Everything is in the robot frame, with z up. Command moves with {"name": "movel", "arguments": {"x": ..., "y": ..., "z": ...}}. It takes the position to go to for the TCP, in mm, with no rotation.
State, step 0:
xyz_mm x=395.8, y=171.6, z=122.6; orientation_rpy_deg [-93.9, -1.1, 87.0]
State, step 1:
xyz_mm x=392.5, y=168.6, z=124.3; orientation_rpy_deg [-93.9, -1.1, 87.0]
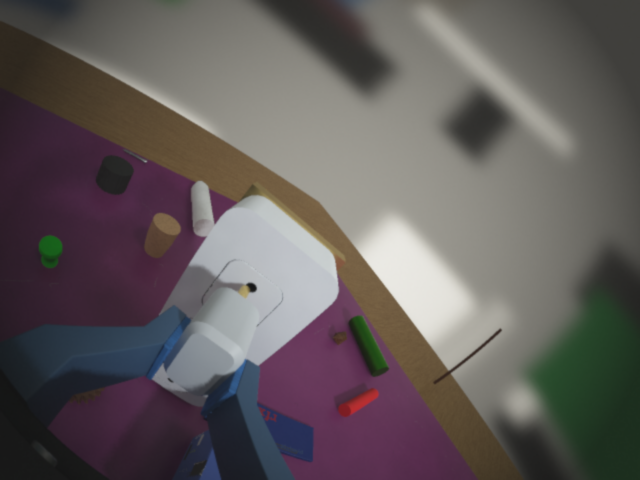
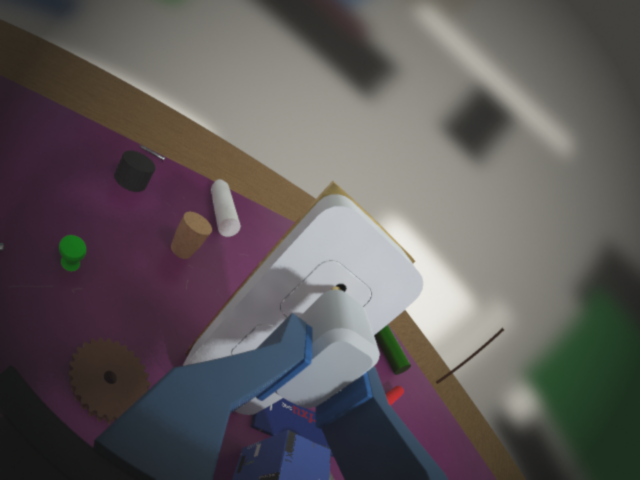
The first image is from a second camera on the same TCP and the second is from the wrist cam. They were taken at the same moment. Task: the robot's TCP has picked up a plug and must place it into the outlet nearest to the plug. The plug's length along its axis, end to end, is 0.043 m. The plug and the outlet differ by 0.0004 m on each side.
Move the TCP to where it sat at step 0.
{"name": "movel", "arguments": {"x": 395.8, "y": 171.6, "z": 122.6}}

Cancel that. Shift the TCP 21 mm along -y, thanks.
{"name": "movel", "arguments": {"x": 392.5, "y": 147.6, "z": 124.3}}
